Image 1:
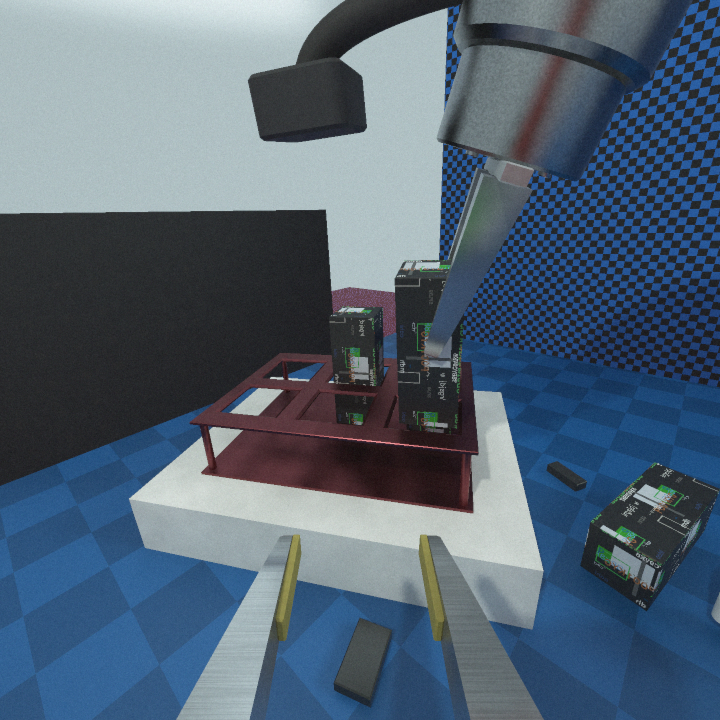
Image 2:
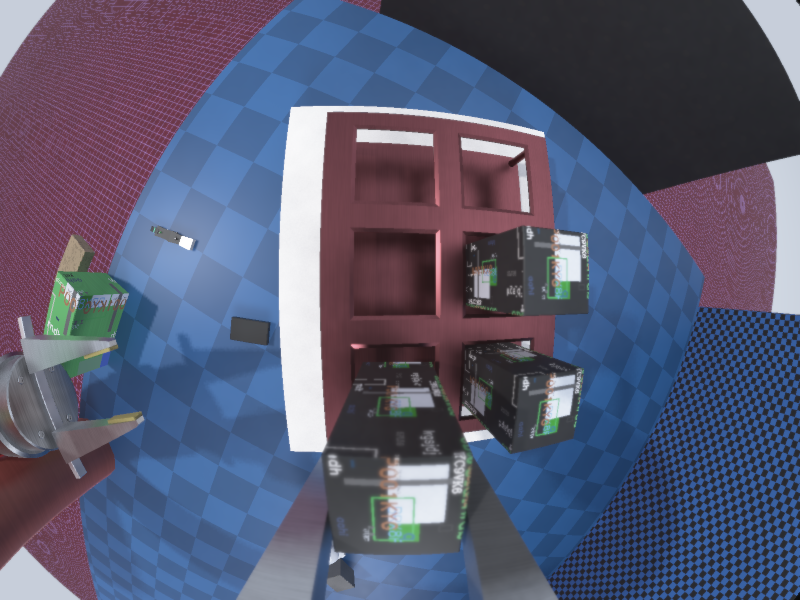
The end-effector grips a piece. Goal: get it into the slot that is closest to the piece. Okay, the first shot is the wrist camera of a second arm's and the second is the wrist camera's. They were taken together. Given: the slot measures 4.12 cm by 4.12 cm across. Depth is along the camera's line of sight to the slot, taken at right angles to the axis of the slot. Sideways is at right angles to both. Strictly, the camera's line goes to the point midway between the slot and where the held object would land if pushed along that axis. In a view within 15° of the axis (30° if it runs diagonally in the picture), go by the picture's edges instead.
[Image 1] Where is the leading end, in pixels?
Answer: (429, 409)

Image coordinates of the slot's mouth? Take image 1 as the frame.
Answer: (425, 412)

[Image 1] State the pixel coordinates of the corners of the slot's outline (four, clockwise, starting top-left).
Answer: (397, 396), (458, 400), (458, 433), (387, 426)

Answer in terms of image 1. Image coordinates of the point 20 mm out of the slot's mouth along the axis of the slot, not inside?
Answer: (425, 384)

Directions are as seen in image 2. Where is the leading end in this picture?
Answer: (397, 393)

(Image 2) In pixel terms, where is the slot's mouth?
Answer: (395, 387)

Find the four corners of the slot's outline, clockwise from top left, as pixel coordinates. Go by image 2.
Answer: (354, 348), (436, 346), (433, 420), (356, 424)

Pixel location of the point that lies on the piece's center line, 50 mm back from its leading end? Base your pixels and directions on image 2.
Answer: (397, 440)

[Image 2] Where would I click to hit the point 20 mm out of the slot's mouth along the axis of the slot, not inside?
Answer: (402, 400)

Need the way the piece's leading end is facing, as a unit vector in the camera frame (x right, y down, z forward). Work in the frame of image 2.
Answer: [0.00, -0.04, 1.00]

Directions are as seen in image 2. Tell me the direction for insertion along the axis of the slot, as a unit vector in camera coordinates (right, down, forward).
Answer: [-0.14, -0.04, 0.99]

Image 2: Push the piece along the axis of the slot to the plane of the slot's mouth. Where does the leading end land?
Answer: (396, 392)

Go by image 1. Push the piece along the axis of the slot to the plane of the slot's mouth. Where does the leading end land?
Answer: (429, 413)

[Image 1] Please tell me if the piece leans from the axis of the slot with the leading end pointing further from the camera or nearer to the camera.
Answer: Further

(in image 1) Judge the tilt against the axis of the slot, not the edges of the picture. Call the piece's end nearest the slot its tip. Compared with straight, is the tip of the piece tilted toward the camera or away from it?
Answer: The tip is tilted 8° away from the camera.

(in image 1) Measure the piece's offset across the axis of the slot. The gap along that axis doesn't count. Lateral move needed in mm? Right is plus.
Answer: -2.8 mm

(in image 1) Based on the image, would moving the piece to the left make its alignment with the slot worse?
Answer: No

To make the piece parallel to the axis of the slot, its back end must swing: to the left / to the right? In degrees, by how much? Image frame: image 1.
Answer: Right, 1 degree
